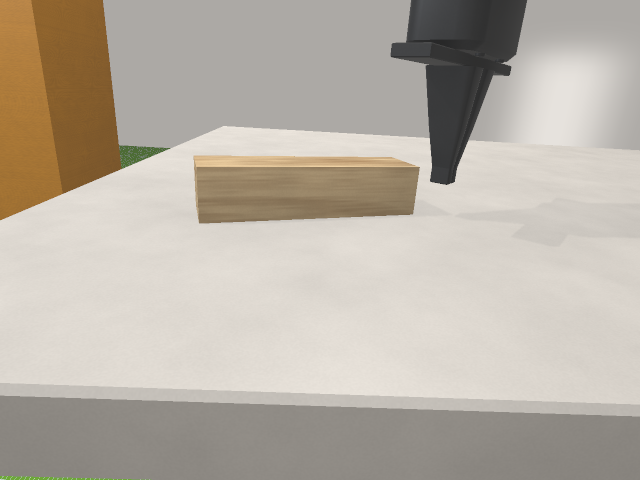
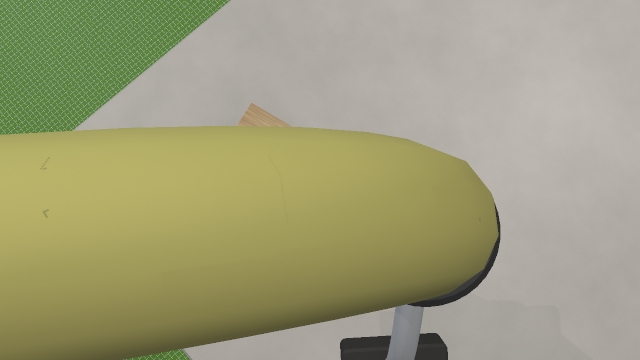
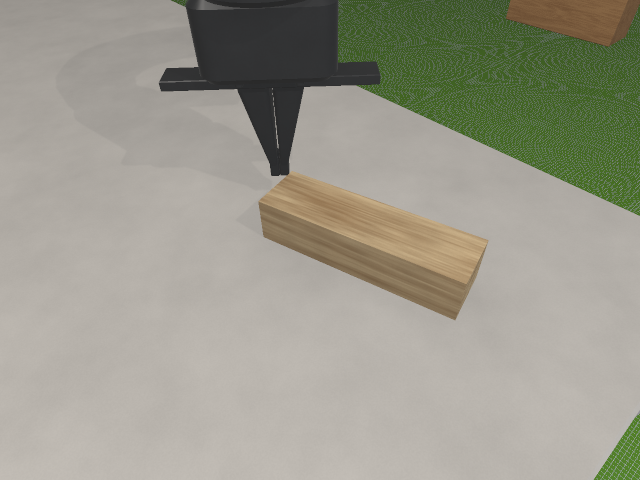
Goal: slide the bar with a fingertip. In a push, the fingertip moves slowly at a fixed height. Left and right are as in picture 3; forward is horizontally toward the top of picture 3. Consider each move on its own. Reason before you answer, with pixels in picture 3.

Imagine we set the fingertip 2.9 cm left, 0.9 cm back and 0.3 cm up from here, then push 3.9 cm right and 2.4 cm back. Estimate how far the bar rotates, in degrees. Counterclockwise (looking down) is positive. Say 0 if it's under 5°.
Center of mass: [365, 238]
Path: [235, 176] to [291, 197]
The line of the push goes through the center of mass.
That leaves almost no lever to turn it.
Answer: 0

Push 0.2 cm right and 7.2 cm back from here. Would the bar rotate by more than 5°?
Center of mass: [365, 238]
Path: [280, 171] to [276, 243]
Looking along the push, its line passes 5.3 cm right of the center of mass.
Pushing on the right turns it counterclockwise.
Answer: Yes

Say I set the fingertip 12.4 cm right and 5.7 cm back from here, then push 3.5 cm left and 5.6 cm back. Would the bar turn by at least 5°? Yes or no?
Center of mass: [365, 238]
Path: [483, 223] to [443, 298]
Looking along the push, its line passes 5.7 cm left of the center of mass.
Pushing on the left turns it clockwise.
Answer: Yes

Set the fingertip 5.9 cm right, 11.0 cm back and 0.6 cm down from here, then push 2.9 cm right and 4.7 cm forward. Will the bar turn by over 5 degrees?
Center of mass: [365, 238]
Path: [381, 302] to [422, 239]
Looking along the push, its line passes 2.9 cm right of the center of mass.
Pushing on the right turns it counterclockwise.
Answer: Yes

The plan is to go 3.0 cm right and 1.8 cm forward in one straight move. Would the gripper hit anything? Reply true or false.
Path of the gripper's tip: [280, 171] to [324, 156]
Height above the table: 2.2 cm to 2.2 cm
Nothing is in the way.
Answer: false

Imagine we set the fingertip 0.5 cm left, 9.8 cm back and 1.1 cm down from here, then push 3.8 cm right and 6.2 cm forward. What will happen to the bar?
Center of mass: [365, 238]
Path: [261, 292] to [329, 217]
Looking along the push, its line passes 3.1 cm left of the center of mass.
Pushing on the left turns it clockwise.
Answer: It slides, and turns clockwise by about 30° (seen from above).

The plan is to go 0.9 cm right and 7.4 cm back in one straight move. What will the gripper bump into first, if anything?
Path of the gripper's tip: [280, 171] to [287, 246]
Height above the table: 2.2 cm to 2.2 cm
After 0.9 cm, a finger hits the bar at [289, 173].
Answer: The bar

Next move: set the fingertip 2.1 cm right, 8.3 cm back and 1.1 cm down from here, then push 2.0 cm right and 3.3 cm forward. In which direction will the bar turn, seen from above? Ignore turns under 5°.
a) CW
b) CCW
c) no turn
Center of mass: [365, 238]
Path: [309, 271] to [343, 232]
Looking along the push, its line passes 1.7 cm left of the center of mass.
Pushing on the left turns it clockwise.
Answer: a
